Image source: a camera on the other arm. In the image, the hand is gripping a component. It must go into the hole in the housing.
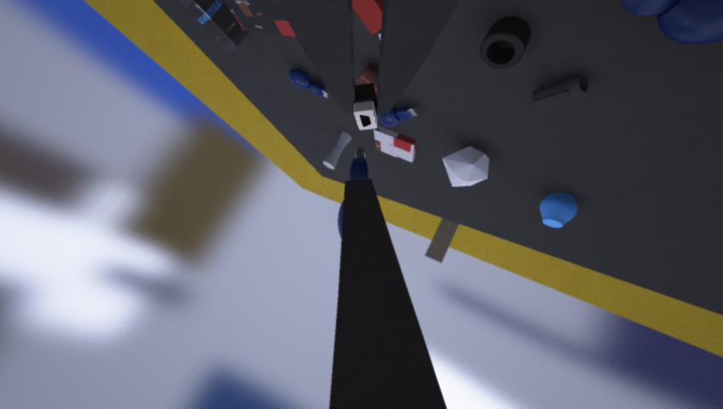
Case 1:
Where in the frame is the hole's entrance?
(365, 120)
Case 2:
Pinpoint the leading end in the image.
(360, 151)
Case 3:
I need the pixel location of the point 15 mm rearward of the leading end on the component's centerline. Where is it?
(359, 172)
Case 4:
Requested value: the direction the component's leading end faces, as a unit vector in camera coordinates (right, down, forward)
[0.04, -0.93, 0.35]
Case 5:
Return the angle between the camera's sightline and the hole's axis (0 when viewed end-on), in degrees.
51°
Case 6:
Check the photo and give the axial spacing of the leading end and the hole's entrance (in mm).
24.5 mm
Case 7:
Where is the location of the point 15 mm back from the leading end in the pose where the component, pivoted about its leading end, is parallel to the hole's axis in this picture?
(360, 172)
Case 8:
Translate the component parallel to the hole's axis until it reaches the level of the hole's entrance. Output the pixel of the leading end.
(362, 119)
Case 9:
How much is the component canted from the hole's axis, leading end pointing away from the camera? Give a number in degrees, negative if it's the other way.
-1
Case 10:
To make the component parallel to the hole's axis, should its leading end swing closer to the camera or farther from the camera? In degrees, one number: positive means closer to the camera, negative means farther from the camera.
-1
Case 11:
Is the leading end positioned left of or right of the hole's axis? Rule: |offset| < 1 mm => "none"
Left
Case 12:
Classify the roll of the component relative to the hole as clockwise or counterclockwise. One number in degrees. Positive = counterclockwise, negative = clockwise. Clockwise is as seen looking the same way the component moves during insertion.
-7
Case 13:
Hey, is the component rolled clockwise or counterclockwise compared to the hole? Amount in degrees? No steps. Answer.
Clockwise, 7°
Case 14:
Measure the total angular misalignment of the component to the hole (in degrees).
1°
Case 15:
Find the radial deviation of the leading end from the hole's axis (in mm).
2.5 mm
